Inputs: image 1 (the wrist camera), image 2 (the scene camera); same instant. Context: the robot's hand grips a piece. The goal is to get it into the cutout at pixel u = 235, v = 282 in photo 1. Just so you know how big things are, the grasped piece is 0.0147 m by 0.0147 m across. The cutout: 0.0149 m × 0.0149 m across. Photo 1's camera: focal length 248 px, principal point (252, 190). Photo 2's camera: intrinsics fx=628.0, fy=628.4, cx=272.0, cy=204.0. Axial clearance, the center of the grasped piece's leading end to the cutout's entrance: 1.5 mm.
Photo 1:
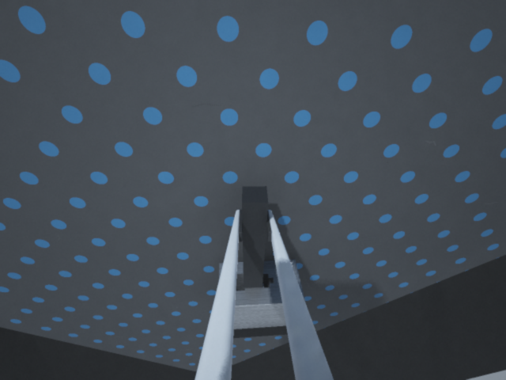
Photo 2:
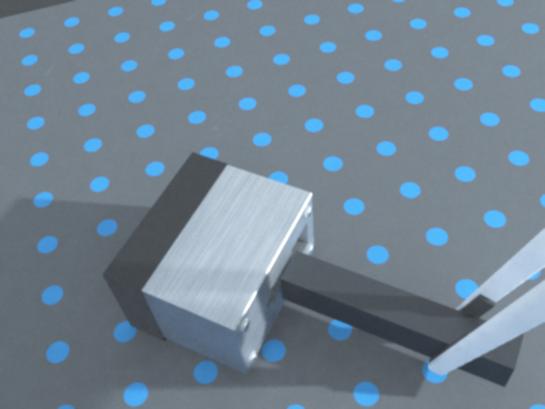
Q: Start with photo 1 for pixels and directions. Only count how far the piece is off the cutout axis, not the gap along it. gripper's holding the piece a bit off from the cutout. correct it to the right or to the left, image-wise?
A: to the left
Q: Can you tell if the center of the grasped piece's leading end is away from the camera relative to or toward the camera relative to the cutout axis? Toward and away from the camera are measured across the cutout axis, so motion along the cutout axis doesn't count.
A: away
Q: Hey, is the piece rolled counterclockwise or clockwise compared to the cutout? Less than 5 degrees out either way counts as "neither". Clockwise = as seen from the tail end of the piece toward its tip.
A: neither
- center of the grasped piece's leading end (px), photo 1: (252, 279)
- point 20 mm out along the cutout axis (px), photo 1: (234, 267)
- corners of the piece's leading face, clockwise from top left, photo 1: (243, 271), (261, 271), (262, 287), (243, 287)
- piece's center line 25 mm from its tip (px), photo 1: (253, 260)
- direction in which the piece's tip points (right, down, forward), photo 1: [-0.01, 0.78, 0.63]
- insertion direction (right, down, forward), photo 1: [-0.01, 0.78, 0.63]
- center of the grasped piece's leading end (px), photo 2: (289, 274)
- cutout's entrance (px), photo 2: (300, 245)
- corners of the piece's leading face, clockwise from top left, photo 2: (296, 250), (297, 271), (282, 298), (280, 278)
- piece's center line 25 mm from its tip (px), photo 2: (346, 296)
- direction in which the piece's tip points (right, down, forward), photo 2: [-0.89, -0.31, 0.32]
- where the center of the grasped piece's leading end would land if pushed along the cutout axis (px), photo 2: (285, 273)
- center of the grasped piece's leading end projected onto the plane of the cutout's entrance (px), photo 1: (252, 280)
